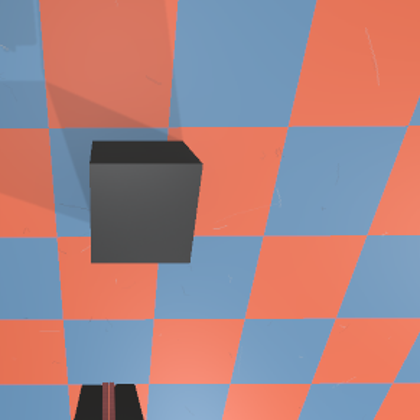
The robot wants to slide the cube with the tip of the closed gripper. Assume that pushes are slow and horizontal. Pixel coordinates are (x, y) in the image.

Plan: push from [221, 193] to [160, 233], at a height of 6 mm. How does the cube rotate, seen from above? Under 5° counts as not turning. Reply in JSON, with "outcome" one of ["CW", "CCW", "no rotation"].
{"outcome": "CW"}

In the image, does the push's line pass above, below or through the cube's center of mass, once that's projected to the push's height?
Below it

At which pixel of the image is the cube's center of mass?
[139, 199]

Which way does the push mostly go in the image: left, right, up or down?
left
